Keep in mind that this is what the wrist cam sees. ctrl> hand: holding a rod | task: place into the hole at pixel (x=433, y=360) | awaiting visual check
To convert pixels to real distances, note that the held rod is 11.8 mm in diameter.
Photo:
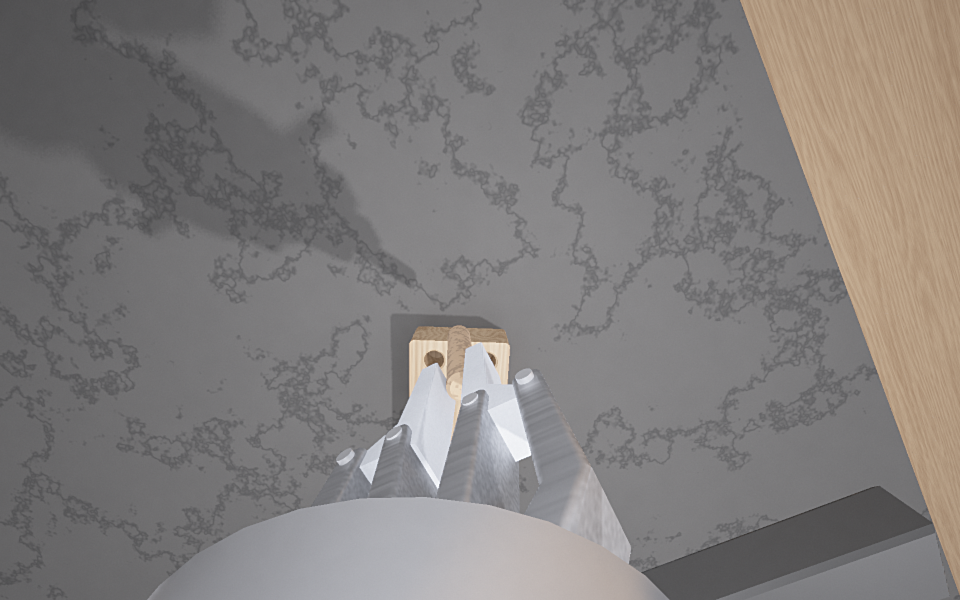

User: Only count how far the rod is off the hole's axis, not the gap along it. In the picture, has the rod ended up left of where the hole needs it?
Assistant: No
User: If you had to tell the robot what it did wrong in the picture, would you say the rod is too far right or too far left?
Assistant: I'd say it's too far right.
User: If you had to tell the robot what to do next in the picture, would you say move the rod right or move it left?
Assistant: I'd say move it left.
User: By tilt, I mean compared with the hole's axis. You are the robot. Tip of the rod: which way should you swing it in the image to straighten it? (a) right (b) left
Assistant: a
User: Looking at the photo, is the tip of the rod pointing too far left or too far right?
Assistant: It's pointing too far left.
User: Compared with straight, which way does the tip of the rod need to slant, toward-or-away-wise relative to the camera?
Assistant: Toward the camera
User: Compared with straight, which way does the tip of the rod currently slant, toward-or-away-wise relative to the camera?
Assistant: Away from the camera
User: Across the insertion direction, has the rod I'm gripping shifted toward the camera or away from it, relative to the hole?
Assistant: It has shifted toward the camera.
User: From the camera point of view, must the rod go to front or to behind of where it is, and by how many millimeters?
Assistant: To behind, 31 mm
